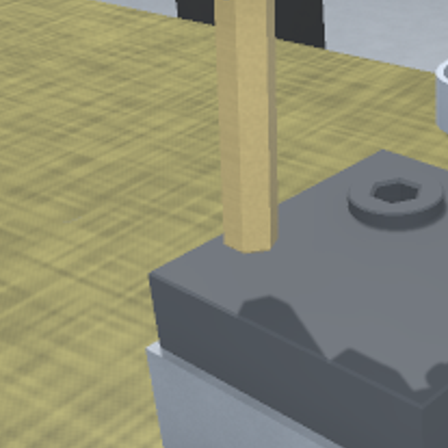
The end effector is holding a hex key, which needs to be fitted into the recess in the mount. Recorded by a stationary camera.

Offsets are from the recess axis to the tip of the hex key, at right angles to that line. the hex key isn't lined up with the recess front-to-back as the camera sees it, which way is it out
forward, toward the camera
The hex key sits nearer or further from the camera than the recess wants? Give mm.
Nearer, 28.7 mm.
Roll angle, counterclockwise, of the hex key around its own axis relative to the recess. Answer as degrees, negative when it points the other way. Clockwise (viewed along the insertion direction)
-1
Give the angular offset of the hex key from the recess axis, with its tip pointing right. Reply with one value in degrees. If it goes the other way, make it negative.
-4
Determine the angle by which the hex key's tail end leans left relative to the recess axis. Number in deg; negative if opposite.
-4
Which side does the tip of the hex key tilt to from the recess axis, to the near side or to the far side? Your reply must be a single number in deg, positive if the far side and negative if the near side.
-4
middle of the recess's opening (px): [396, 190]
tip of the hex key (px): [251, 243]
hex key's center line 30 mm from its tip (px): [246, 64]
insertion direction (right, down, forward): [0.03, 0.85, 0.52]
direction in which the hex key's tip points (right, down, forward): [-0.03, 0.89, 0.46]
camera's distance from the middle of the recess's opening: 20.3 cm
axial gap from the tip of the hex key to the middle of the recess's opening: 6.5 mm
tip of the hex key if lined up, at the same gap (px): [395, 159]
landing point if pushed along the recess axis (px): [255, 277]
